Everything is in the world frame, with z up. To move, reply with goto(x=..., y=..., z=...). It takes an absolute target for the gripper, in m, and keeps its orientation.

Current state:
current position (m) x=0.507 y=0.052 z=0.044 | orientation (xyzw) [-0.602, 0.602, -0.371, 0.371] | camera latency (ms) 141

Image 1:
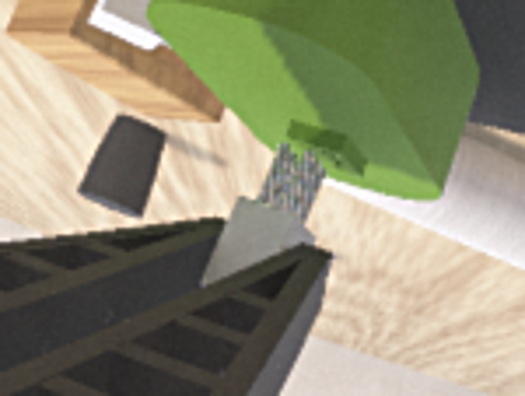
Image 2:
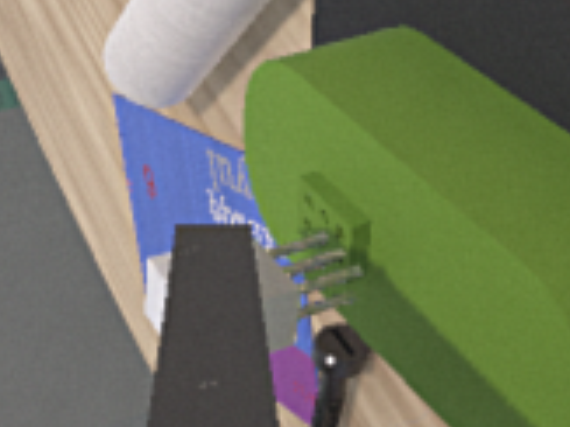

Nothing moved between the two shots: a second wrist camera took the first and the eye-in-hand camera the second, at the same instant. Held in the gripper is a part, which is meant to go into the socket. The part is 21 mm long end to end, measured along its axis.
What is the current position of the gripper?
x=0.507 y=0.052 z=0.044
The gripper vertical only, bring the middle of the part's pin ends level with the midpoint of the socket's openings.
goto(x=0.507, y=0.052, z=0.042)
